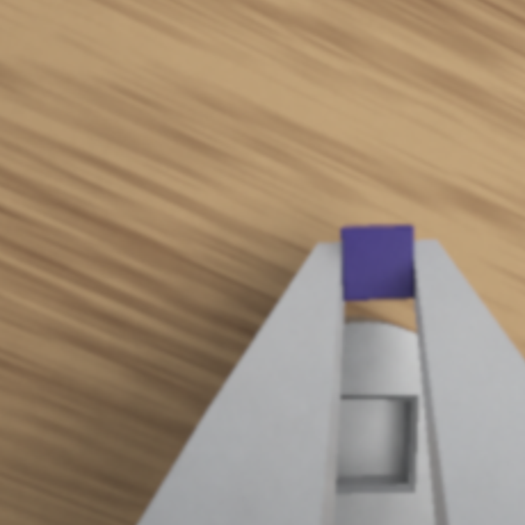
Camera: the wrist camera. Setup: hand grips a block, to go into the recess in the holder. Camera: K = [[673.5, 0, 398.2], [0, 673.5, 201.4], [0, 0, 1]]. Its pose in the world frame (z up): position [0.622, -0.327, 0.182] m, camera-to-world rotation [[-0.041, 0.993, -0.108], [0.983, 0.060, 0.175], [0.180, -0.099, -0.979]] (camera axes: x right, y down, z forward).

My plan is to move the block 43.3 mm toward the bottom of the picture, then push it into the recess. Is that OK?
No. Tilt the block's tail end 8° to the right and 6° toward the top of the picture, pivoting on its tip. Twist it 4° clockwise, as seen from its tail end. Then make that move, and guide it straight in.
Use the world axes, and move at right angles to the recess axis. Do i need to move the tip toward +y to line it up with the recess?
yes
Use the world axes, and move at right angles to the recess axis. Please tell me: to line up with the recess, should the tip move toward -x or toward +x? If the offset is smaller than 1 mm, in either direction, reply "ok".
+x
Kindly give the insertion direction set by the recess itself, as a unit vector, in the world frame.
[0.00, 0.00, -1.00]
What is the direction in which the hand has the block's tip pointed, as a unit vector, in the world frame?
[-0.10, 0.14, -0.98]
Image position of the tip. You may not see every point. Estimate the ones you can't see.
(377, 255)
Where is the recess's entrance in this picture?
(370, 443)
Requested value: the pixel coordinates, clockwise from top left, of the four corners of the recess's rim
(331, 400), (413, 401), (409, 486), (327, 487)
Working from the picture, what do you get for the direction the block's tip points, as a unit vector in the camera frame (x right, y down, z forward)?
[-0.03, 0.00, 1.00]
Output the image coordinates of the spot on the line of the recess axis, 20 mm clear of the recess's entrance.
(384, 468)
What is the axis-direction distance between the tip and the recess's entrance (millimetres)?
7.6
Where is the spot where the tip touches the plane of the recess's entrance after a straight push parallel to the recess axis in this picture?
(373, 256)
